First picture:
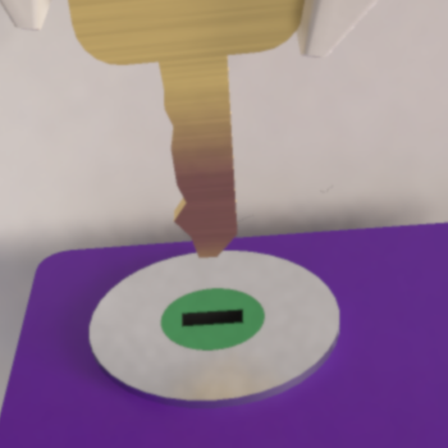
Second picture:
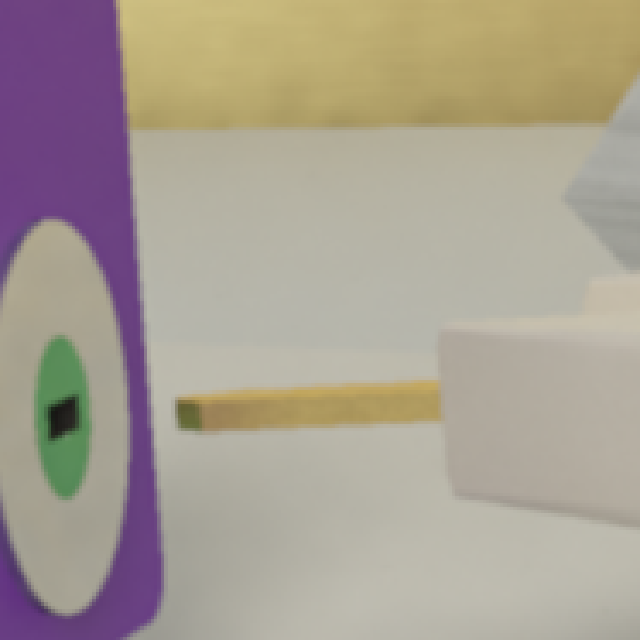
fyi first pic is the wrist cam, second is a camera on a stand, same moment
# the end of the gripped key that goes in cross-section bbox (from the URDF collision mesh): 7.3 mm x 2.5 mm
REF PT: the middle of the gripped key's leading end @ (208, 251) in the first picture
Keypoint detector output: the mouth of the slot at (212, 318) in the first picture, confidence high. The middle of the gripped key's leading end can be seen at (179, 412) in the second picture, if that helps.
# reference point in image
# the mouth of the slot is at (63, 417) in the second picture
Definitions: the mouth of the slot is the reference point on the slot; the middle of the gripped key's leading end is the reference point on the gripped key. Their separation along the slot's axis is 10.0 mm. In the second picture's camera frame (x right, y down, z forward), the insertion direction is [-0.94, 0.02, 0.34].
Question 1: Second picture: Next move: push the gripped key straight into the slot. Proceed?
Yes. It's lined up and straight, so push it straight in.
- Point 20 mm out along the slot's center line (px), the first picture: (200, 176)
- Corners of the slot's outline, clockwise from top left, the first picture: (182, 313), (242, 309), (243, 323), (181, 327)
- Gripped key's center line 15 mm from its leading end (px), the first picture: (198, 136)
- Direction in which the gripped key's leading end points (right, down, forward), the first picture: [0.12, 0.75, 0.65]
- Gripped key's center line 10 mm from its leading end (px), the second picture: (299, 406)
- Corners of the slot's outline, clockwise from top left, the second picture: (45, 406), (77, 392), (80, 428), (48, 443)
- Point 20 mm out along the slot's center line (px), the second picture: (300, 408)
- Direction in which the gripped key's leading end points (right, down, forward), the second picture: [-0.94, 0.03, 0.34]
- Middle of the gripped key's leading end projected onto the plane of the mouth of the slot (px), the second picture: (62, 416)
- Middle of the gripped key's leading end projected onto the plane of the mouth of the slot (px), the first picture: (213, 318)
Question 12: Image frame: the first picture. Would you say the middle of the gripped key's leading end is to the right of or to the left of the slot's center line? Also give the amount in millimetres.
0.2 mm right
